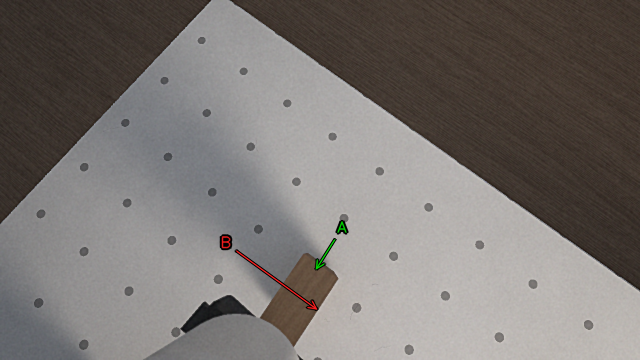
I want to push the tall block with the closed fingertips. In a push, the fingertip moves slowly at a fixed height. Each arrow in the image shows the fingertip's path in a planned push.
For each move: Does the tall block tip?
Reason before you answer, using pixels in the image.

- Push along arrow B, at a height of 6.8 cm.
Center of mass: (301, 293)
Path: (236, 251) to (316, 308)
The push is 6.8 cm up, and the edge of the base is 1.5 cm past the center of mass.
Tipping takes table friction over about 0.2, and most tables have more.
Answer: Yes
